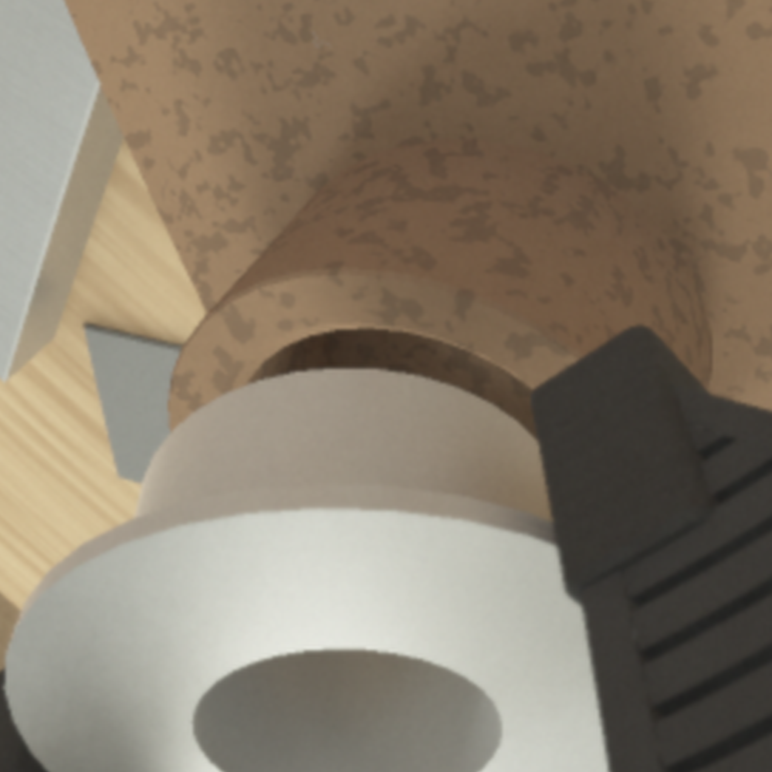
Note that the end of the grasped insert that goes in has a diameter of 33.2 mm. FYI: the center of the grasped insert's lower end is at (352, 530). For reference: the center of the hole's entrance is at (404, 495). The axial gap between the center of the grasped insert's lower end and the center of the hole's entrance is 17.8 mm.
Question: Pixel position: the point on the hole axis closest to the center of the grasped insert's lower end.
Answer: (333, 624)

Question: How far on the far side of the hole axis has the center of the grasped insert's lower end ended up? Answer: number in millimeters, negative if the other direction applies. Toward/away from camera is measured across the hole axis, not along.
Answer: -12.8

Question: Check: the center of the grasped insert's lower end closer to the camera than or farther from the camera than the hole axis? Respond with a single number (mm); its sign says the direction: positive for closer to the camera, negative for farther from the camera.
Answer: 12.8

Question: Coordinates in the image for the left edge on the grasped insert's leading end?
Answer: (147, 470)

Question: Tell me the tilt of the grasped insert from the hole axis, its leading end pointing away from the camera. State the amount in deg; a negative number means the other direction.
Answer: 8

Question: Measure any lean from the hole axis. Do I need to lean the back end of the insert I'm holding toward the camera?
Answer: No.

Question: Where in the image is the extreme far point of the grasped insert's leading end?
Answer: (293, 649)

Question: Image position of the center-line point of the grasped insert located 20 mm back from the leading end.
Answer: (347, 733)

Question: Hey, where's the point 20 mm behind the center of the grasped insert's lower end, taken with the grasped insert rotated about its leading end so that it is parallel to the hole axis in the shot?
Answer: (239, 716)

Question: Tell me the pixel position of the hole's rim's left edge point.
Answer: (234, 404)

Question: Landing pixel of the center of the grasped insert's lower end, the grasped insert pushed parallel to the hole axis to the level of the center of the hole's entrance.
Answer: (426, 399)

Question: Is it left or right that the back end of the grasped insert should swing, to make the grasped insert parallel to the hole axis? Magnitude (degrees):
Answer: Left, 19°
